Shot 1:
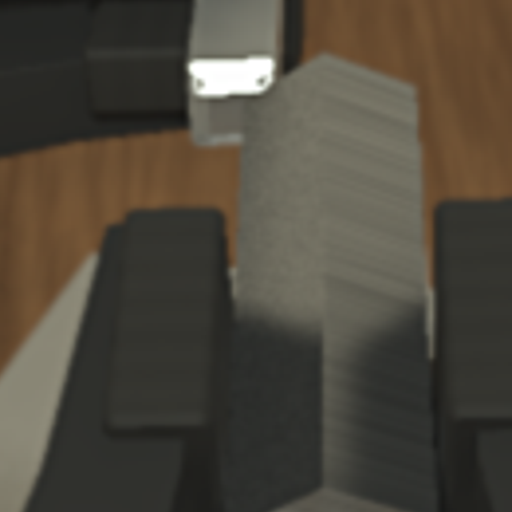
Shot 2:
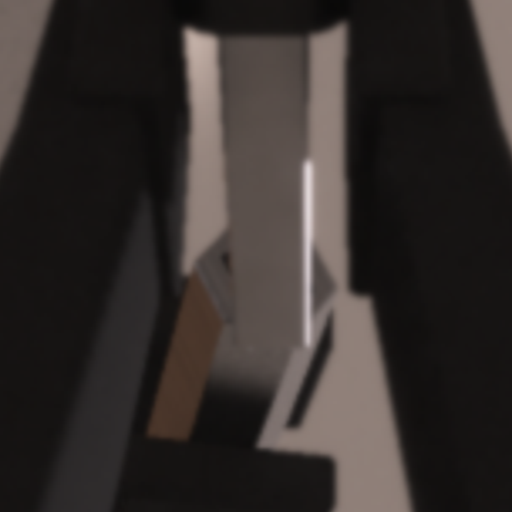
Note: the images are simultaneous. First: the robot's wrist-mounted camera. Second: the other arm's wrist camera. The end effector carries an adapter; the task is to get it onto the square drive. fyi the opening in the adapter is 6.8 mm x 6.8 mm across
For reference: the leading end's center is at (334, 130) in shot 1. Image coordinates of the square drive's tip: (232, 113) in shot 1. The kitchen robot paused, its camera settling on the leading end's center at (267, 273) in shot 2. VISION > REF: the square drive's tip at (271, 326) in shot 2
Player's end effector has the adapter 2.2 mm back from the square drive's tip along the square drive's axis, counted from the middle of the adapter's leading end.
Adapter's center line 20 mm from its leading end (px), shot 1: (334, 330)
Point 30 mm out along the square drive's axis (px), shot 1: (215, 342)
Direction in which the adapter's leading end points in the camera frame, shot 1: [0.00, -0.73, 0.68]
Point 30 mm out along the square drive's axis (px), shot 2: (275, 487)
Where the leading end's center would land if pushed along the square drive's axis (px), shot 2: (266, 260)
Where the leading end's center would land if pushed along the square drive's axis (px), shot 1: (333, 116)
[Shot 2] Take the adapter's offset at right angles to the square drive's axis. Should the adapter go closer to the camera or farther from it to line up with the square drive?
Closer
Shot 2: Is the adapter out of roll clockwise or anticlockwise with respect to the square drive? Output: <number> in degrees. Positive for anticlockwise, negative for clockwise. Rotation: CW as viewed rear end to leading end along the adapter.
-26
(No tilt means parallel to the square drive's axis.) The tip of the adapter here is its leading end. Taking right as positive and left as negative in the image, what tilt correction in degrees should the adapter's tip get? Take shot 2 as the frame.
-12°
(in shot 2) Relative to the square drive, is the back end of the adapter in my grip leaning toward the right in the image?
No
